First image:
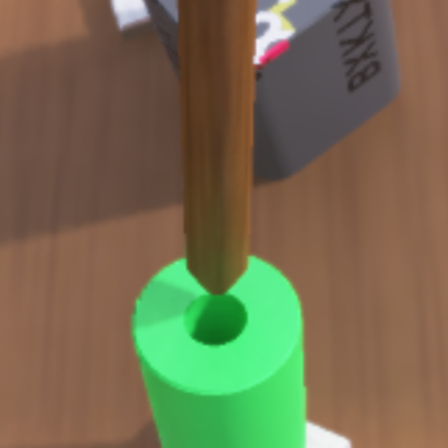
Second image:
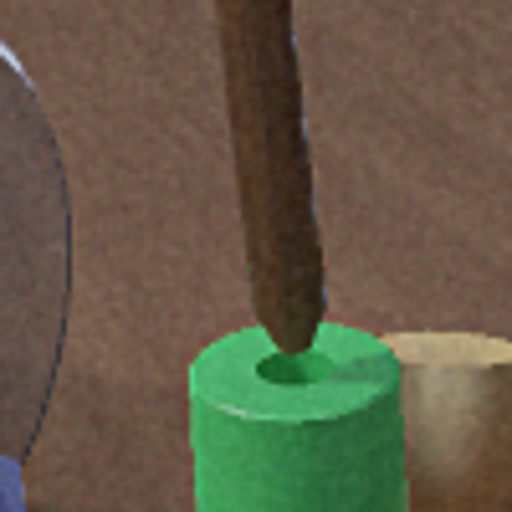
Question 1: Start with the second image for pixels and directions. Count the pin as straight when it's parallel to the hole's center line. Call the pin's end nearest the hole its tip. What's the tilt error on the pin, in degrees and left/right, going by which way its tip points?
4° right

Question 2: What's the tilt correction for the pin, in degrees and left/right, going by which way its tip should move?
4° left

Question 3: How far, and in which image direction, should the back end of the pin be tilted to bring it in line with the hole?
4° to the right

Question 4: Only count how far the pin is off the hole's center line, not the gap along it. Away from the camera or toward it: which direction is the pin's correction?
Away from the camera.

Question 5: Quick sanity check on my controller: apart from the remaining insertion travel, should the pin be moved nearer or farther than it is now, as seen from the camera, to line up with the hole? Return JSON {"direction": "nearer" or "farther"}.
{"direction": "farther"}

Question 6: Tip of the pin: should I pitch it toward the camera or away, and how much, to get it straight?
Toward, 4°
